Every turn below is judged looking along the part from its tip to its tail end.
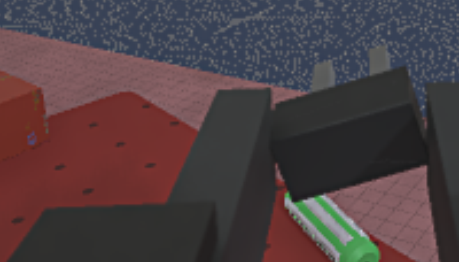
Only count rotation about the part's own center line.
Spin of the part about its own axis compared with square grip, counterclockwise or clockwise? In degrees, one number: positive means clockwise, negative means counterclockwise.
16
